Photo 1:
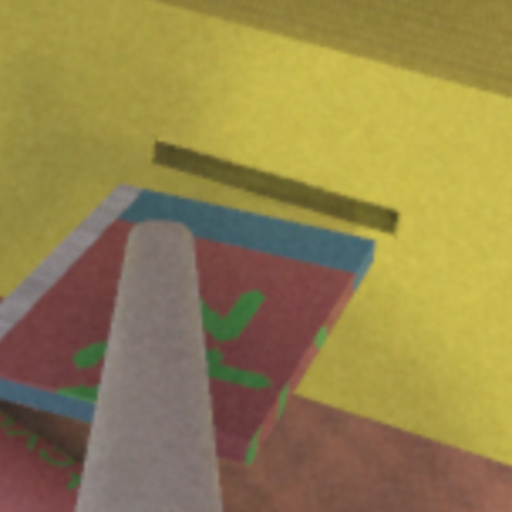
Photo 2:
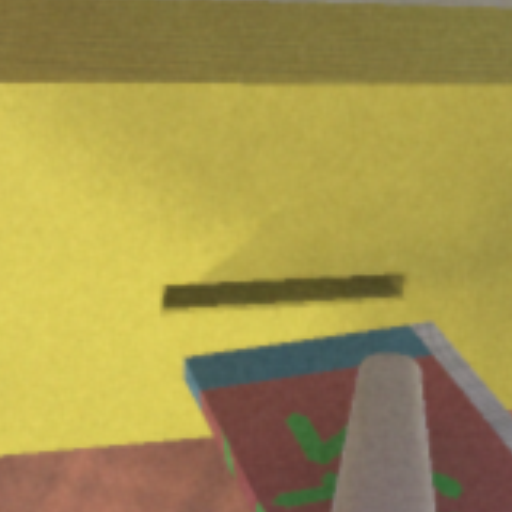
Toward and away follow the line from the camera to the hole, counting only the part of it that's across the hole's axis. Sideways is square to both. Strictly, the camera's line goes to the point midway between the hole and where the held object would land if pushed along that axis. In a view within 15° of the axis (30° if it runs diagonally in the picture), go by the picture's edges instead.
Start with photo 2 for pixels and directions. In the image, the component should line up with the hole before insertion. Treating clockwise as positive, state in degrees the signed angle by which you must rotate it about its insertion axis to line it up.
+5°

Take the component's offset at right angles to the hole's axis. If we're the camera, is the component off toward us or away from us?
away from us

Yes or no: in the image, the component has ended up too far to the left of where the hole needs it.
Yes
